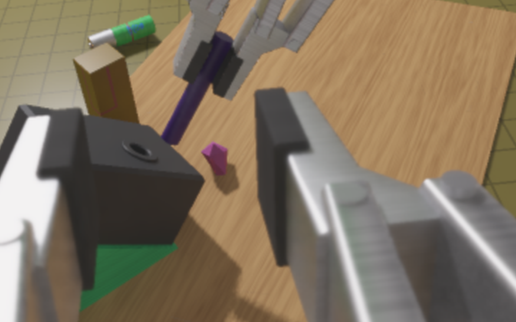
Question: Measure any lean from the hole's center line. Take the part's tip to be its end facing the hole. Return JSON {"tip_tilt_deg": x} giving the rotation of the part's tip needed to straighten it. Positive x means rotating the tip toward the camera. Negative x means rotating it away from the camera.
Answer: {"tip_tilt_deg": 11}

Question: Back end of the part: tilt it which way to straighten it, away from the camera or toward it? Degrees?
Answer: Away from the camera, 11°

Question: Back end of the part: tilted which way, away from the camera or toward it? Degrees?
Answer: Toward the camera, 11°

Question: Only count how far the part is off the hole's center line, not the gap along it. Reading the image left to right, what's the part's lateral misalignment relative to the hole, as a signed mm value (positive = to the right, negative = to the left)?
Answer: +10.9 mm
